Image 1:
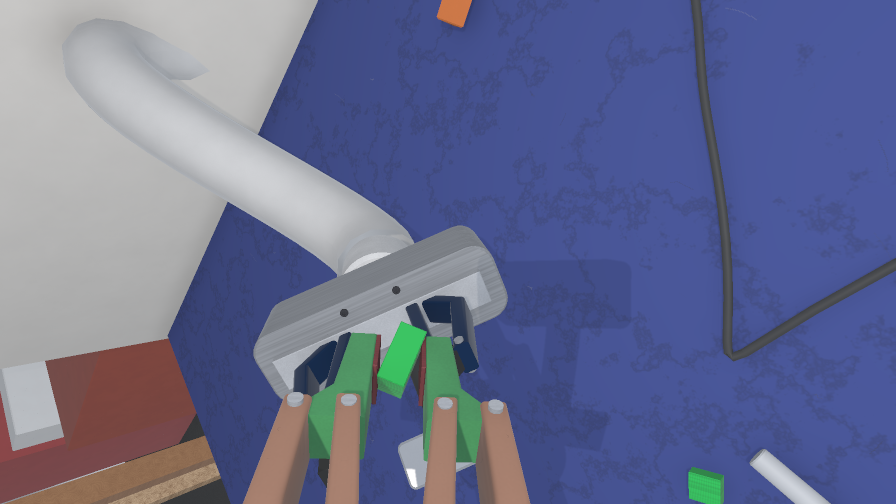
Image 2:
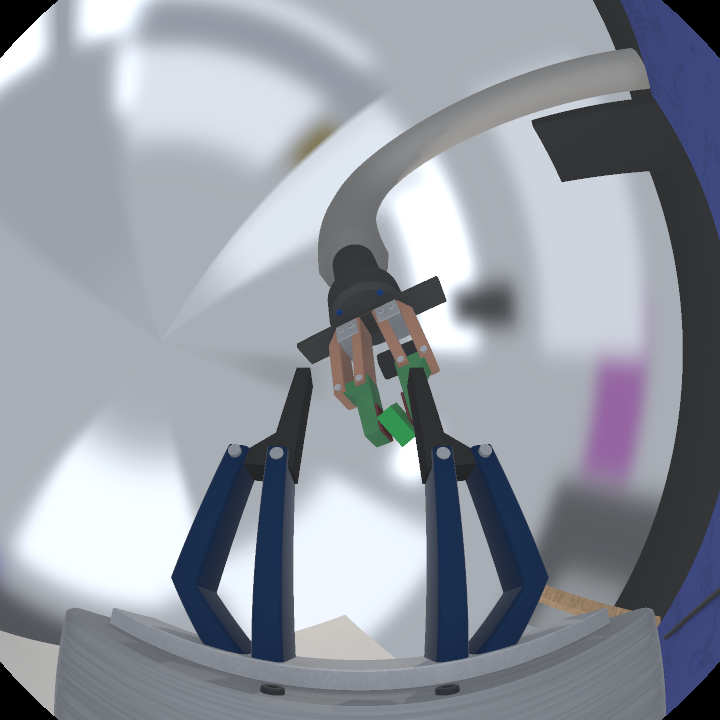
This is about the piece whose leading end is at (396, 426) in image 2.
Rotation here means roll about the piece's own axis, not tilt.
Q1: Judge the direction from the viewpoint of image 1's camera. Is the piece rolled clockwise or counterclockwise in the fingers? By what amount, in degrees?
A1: 20 degrees clockwise
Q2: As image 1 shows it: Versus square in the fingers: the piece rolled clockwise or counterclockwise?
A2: Clockwise
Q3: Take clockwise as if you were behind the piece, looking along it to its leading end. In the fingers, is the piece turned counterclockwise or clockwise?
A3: Clockwise
